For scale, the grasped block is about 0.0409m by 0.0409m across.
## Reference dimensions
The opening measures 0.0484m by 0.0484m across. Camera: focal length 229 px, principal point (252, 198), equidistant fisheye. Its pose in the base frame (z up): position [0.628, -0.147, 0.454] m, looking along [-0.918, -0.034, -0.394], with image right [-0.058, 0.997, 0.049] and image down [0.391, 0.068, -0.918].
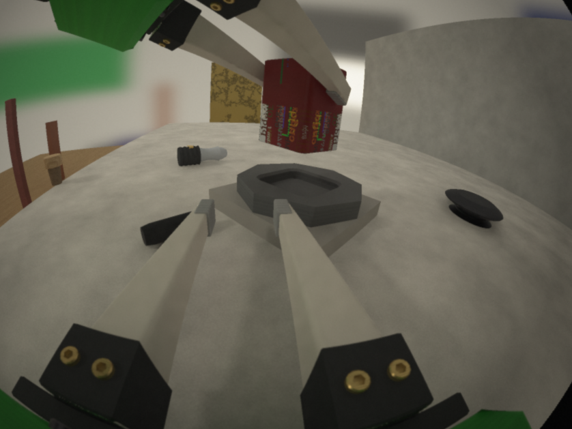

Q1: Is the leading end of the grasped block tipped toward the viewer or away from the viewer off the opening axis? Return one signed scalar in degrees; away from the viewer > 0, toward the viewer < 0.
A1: +1

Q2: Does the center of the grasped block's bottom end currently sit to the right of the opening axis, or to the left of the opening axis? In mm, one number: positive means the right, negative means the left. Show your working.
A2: Leading end at (298, 144), opening at (300, 180)
Gap along the axis ≈ 27.8 mm
Pushed straight in, it lands at (294, 183)
Its miss has a component of 5.8 px to the left
Scale that way ≈ 1.36 px/mm
Offset = 5.8 / 1.36 = 4.3 mm
=> -4.3

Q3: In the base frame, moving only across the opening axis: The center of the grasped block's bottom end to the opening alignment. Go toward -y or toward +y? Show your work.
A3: Move to the right ≈ 4.2 mm, along [0.16, 0.99, 0.00]
Move away from the viewer ≈ 9.2 mm, along [-0.99, 0.16, 0.00]
y: 4.2 × 0.99 + 9.2 × 0.16 = 5.6 mm
=> +y

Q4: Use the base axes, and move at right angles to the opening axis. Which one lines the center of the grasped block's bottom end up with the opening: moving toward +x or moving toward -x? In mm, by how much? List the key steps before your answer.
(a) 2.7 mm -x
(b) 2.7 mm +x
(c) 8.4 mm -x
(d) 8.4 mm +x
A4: Move to the right ≈ 4.2 mm, along [0.16, 0.99, 0.00]
Move away from the viewer ≈ 9.2 mm, along [-0.99, 0.16, 0.00]
x: 4.2 × 0.16 + 9.2 × -0.99 = -8.4 mm
=> c

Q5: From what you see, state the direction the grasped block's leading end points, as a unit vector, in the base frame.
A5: [-0.03, -0.02, -1.00]

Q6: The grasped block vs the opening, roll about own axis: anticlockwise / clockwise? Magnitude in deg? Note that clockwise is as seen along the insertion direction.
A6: 3° clockwise

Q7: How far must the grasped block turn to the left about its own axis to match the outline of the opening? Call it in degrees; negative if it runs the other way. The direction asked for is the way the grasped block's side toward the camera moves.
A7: -3

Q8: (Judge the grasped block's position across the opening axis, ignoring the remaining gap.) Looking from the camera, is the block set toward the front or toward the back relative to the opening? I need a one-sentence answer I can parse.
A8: It is set toward the front.

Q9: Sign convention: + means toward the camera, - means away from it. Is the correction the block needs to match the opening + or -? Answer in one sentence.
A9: The correction is -.

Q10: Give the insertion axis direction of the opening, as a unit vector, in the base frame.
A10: [0.00, 0.00, -1.00]

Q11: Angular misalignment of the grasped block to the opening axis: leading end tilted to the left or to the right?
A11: Left

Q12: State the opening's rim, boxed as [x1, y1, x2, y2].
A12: [254, 167, 342, 197]

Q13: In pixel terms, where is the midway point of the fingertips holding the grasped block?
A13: (313, 94)

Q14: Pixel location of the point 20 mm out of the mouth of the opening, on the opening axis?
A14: (303, 154)

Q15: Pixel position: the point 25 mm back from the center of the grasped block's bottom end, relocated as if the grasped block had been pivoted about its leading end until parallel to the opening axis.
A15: (301, 108)
